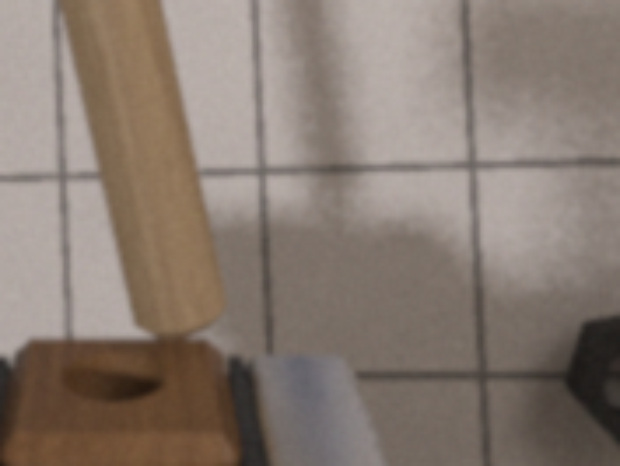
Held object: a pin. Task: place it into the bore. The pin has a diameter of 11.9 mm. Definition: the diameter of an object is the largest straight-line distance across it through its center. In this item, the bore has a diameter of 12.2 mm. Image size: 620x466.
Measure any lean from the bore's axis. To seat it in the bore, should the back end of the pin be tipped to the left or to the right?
right

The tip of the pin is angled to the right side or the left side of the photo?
It is angled to the right side.

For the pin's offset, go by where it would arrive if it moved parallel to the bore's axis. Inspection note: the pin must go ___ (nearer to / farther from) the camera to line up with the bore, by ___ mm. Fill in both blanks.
Nearer to, 11.2 mm

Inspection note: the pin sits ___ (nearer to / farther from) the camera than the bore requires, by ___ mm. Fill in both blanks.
Farther from, 11.2 mm

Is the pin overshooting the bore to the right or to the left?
right

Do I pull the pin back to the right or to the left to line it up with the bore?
left

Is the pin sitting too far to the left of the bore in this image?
No
